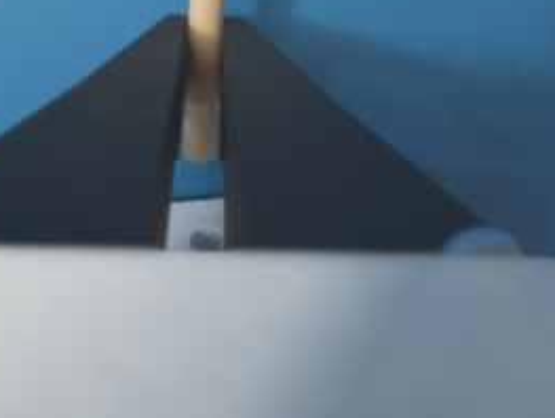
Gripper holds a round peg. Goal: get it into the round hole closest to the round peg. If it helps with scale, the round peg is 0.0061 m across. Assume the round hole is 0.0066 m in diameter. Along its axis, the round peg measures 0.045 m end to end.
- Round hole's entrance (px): (207, 238)
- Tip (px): (199, 152)
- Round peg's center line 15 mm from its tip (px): (203, 83)
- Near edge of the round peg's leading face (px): (200, 163)
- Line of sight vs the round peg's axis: 53 deg
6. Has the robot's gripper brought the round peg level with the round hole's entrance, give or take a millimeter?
No
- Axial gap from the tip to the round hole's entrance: 20.9 mm
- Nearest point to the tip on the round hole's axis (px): (199, 152)
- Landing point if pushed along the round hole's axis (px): (207, 239)
